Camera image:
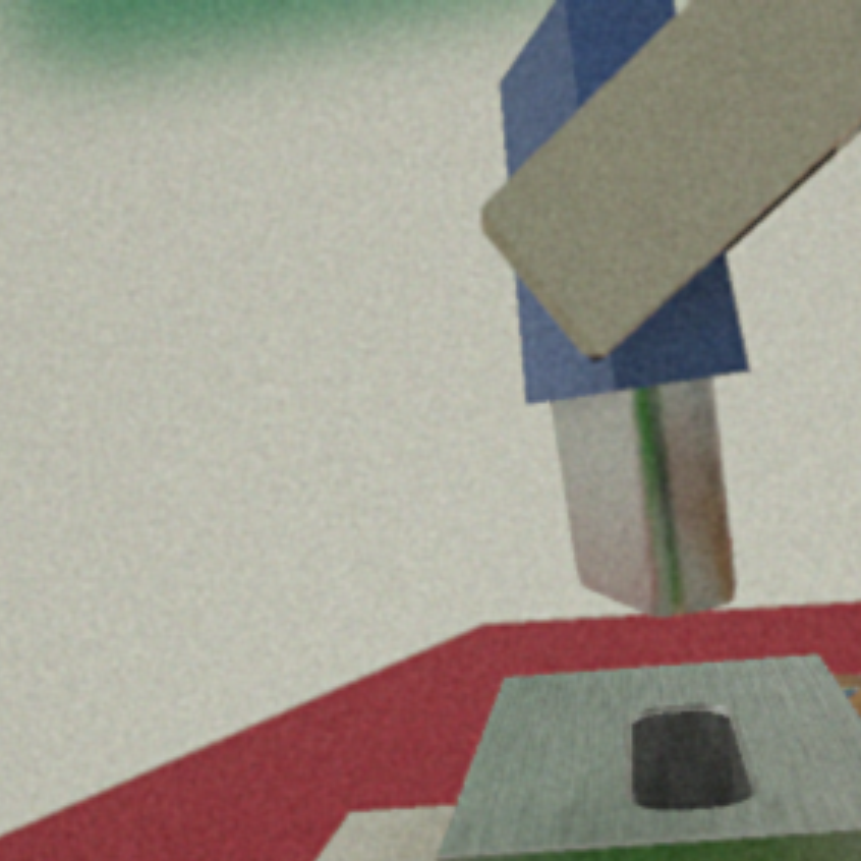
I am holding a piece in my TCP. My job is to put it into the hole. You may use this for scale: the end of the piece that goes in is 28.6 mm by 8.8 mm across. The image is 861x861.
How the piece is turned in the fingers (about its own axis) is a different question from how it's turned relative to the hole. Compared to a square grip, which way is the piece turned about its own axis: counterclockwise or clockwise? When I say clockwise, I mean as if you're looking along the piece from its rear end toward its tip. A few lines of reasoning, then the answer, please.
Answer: Across its tip, its midline runs from (612, 599) to (689, 584)
Square in the fingers, that would run from (610, 597) to (692, 586)
So it's rolled about 19° counterclockwise
So: Counterclockwise
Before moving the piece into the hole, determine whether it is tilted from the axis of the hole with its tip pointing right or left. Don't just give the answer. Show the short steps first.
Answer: Tip at (651, 592)
30 mm back along its center line: (608, 275)
If it were straight, that would be at (629, 272)
The difference has a component of 21.6 px left
At about 10.76 px/mm, that's 21.6 / 10.76 = 2.0 mm
Its rear end leans asin(2.0 / 30) = 4° that way, so its tip points right
So: Right
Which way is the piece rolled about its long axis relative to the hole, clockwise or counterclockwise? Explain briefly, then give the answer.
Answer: Across its tip, its midline runs from (612, 599) to (689, 584)
Matched to the hole, that would run from (610, 597) to (692, 586)
So it's rolled about 19° counterclockwise
So: Counterclockwise
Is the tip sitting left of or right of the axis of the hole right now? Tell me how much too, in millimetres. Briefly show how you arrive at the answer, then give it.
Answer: Tip at (651, 592), hole at (685, 750)
Gap along the axis ≈ 17.2 mm
Pushed straight in, it lands at (662, 751)
Its miss has a component of 23.6 px left
Scale that way ≈ 9.41 px/mm
Offset = 23.6 / 9.41 = 2.5 mm
So: 2.5 mm left
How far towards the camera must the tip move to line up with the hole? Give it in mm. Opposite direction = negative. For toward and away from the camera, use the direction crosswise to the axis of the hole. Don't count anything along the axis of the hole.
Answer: 0.1
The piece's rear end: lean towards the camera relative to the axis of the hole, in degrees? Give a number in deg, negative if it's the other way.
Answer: -1
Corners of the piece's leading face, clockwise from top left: (575, 584), (645, 570), (744, 601), (659, 619)
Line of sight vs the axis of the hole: 70 deg
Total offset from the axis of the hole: 2.5 mm
